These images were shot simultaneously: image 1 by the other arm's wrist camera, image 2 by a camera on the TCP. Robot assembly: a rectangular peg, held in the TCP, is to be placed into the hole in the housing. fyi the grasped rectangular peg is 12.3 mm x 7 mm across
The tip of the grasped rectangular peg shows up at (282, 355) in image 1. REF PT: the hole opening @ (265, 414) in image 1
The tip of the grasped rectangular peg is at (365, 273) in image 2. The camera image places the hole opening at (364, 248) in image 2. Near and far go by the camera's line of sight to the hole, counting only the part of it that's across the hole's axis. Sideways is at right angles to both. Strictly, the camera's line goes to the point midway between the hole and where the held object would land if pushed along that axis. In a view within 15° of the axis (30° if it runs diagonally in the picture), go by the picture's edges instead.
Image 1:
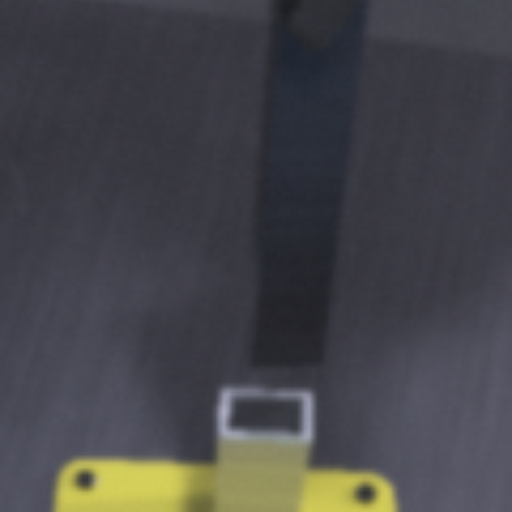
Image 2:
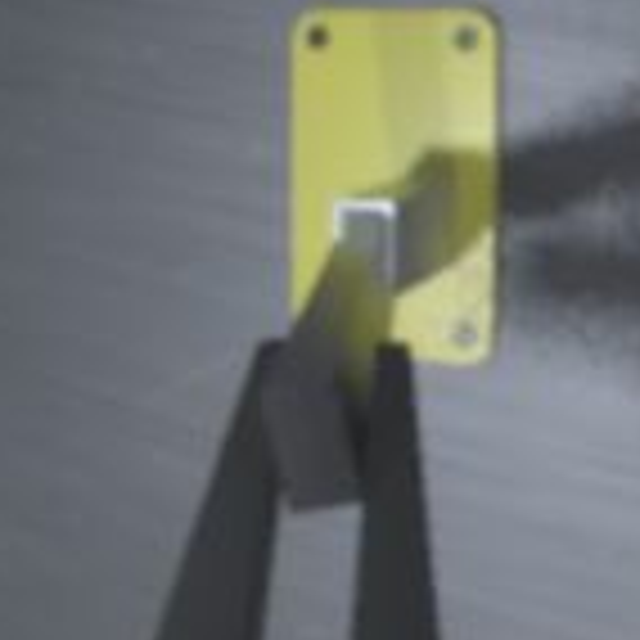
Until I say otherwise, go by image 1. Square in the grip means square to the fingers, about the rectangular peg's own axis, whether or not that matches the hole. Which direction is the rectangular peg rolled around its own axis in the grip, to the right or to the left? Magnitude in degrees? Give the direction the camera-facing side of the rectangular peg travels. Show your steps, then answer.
Across its tip, its midline runs from (246, 357) to (317, 353)
Square in the fingers, that would run from (246, 353) to (318, 357)
So it's rolled about 11° to the right
Answer: Right, 11°

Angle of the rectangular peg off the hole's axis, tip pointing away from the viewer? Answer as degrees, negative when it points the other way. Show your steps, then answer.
Tip at (282, 355)
30 mm back along its center line: (300, 183)
If it were straight, that would be at (298, 221)
The difference has a component of 46.3 px away from the viewer
At about 4.81 px/mm, that's 46.3 / 4.81 = 9.6 mm
Its rear end leans asin(9.6 / 30) = 19° that way, so its tip points toward the viewer
Answer: -19

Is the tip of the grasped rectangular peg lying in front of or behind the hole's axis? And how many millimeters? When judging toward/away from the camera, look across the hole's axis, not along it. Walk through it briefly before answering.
Image 1: tip at (282, 355), hole at (265, 414)
Image 2: tip at (365, 273), hole at (364, 248)
Let g be the gap along the axis, d the offset away from image 1's camera, and s the offset to the right in image 1
s ≈ 1.7 mm
In image 1 it looks 9.9 mm out along the axis: 0.63 g + 0.78 d = 9.9
In image 2 it looks 1.3 mm out along the axis: 0.42 g - 0.8 d + 0.43 s = 1.3
Solving: g = 10.1 mm, d = 4.6 mm
Answer: Behind, 4.6 mm

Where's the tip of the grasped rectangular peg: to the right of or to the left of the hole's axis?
Right

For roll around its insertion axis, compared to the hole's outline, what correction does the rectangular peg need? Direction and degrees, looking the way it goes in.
Clockwise 11°

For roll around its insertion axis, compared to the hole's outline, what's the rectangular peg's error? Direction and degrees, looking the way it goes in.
Counterclockwise 11°
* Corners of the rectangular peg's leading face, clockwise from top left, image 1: (242, 346), (313, 343), (322, 364), (250, 368)
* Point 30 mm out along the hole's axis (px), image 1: (279, 291)
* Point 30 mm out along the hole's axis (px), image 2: (281, 283)
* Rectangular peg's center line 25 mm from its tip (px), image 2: (353, 313)
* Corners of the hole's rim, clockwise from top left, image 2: (340, 205), (388, 208), (387, 291), (341, 287)
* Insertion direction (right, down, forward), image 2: [0.30, -0.06, 0.95]
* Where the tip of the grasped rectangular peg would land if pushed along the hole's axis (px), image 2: (390, 262)
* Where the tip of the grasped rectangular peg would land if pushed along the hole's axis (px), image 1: (277, 394)
